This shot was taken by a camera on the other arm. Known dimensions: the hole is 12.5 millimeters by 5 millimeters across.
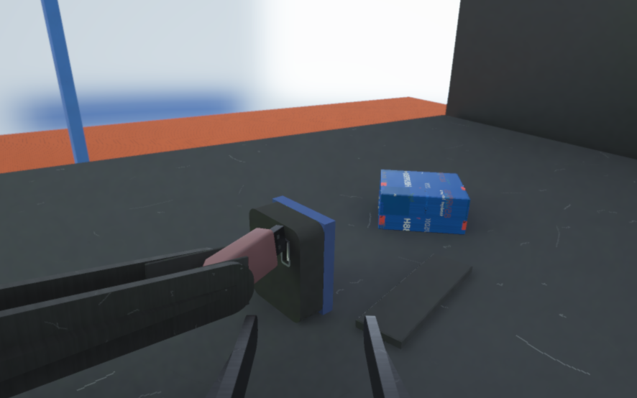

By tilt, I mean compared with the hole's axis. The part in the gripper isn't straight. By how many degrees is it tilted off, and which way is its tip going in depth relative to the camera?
17°, tip away from the camera
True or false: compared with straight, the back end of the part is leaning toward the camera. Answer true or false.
true
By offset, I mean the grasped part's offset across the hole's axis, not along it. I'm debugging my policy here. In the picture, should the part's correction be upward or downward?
Downward
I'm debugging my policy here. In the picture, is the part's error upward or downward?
Upward
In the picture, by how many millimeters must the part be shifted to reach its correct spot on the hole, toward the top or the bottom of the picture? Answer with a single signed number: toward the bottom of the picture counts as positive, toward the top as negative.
+7.5 mm
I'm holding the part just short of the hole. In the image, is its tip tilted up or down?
Up
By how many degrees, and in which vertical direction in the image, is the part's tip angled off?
11° up
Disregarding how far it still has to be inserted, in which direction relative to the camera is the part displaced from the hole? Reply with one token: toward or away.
toward
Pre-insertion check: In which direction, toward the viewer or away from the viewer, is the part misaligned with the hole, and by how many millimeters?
Toward the viewer, 3.1 mm
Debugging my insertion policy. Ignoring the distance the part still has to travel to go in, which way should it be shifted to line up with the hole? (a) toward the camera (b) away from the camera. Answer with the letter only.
b
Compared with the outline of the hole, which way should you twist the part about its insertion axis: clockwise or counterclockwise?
Twist it clockwise.
